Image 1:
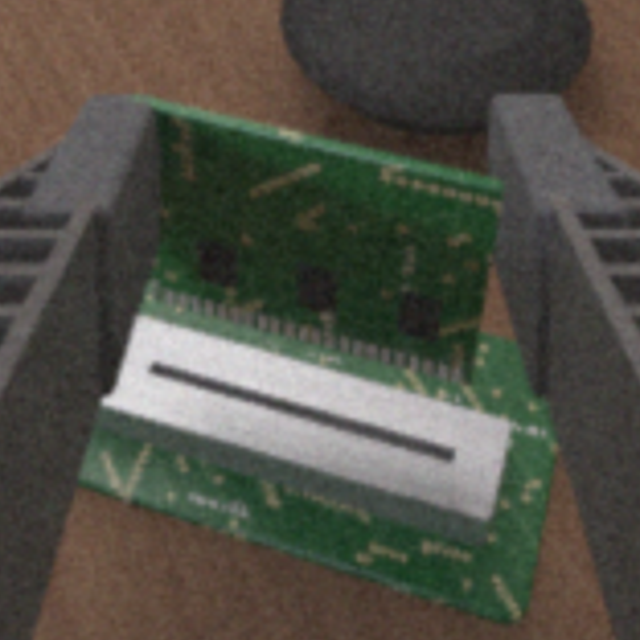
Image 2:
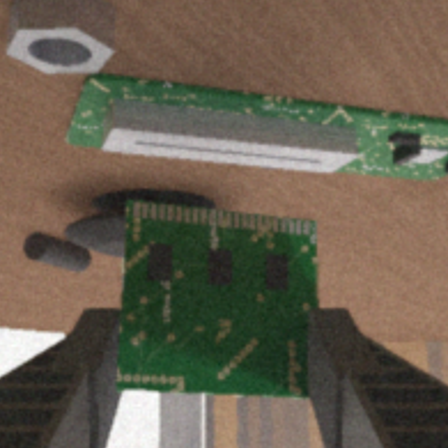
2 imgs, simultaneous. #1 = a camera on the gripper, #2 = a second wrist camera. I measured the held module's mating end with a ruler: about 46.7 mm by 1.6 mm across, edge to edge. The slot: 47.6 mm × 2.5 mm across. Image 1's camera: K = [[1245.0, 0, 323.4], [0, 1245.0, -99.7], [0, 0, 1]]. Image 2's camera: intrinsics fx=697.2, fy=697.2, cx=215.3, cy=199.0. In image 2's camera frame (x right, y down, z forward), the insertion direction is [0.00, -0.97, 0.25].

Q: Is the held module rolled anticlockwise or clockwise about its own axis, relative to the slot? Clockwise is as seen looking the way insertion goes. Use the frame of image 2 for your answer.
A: anticlockwise
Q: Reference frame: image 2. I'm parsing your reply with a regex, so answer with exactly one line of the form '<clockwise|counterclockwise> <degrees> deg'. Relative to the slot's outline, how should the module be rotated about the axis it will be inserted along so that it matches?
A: clockwise 2 deg
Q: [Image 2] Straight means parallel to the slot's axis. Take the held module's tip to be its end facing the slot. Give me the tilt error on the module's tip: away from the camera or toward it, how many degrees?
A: Away from the camera, 5°
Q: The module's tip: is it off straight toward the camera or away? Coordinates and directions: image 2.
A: Away, by 5°.
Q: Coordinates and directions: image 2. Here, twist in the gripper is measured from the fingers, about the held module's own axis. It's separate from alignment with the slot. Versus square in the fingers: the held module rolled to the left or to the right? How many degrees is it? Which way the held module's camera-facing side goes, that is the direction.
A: right, 16°
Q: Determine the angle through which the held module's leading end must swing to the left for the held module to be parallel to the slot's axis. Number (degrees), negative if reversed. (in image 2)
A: 1
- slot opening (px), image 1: [296, 409]
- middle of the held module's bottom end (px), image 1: [308, 338]
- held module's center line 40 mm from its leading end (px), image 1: [312, 153]
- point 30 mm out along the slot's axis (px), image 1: [294, 274]
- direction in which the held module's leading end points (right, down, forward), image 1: [-0.02, 0.78, 0.62]
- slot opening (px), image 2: [232, 152]
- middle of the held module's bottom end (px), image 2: [224, 211]
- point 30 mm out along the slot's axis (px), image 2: [233, 276]
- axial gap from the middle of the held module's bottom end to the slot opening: 14.1 mm
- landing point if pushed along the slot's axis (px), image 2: [224, 155]
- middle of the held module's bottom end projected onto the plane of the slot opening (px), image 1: [309, 399]
